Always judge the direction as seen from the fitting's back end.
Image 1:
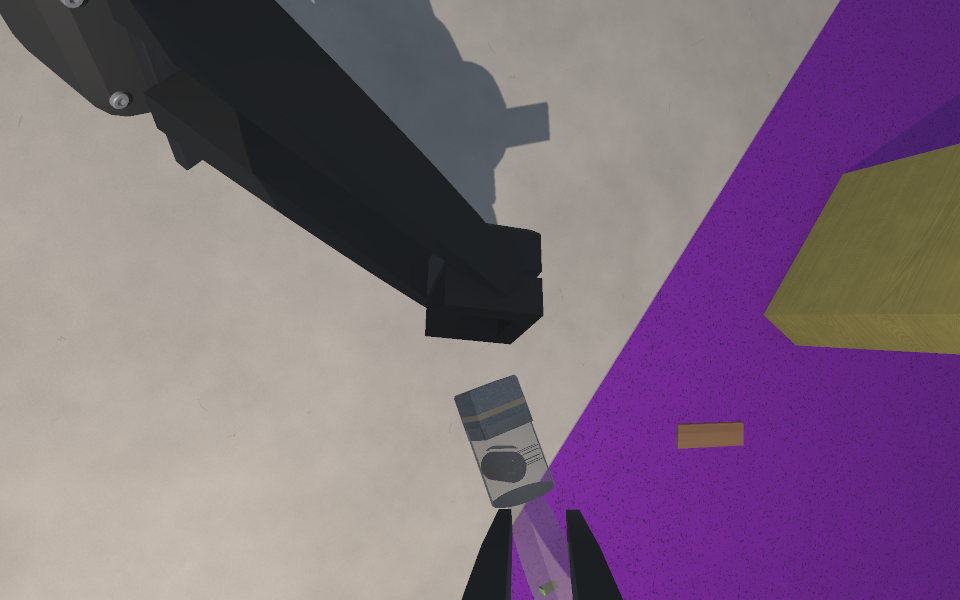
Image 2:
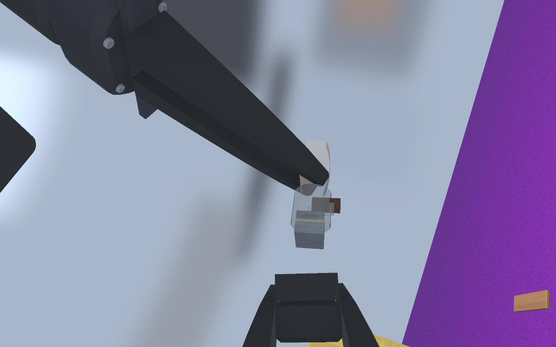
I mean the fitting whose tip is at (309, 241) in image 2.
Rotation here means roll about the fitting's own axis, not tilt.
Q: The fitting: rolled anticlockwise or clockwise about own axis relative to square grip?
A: Clockwise
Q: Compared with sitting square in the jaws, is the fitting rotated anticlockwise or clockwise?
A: Clockwise
